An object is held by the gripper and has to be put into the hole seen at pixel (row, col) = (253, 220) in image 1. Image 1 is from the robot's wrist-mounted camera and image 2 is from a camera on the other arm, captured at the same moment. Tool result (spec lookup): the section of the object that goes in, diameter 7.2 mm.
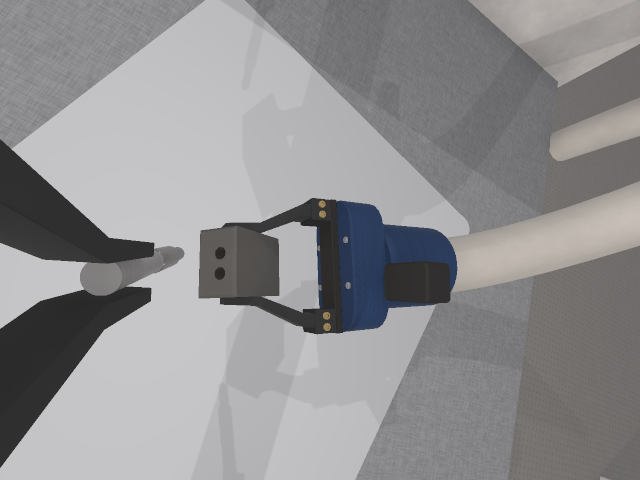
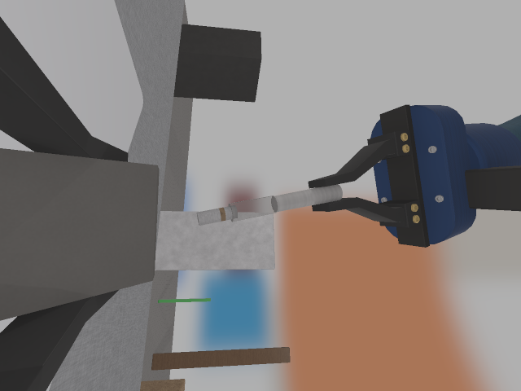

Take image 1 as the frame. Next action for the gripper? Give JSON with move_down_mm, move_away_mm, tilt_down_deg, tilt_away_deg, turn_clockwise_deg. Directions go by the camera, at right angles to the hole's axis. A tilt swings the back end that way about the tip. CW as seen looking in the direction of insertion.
{"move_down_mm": -4.1, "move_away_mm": -3.5, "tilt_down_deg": -6, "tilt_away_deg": 33, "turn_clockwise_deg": 0}
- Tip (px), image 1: (177, 253)
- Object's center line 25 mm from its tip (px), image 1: (164, 257)
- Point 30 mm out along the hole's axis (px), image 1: (184, 247)
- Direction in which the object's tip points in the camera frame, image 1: [-0.20, -0.03, 0.98]
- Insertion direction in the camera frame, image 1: [0.35, 0.15, 0.92]
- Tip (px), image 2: (198, 219)
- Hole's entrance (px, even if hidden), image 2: (144, 232)
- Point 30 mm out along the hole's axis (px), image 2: (201, 226)
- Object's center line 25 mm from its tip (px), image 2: (243, 210)
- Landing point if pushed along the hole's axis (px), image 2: (139, 223)
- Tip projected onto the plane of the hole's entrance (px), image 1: (214, 258)

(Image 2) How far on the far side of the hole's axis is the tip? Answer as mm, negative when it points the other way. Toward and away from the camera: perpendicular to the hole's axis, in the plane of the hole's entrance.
3.6

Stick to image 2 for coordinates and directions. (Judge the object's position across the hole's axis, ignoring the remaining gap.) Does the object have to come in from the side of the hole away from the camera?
Yes
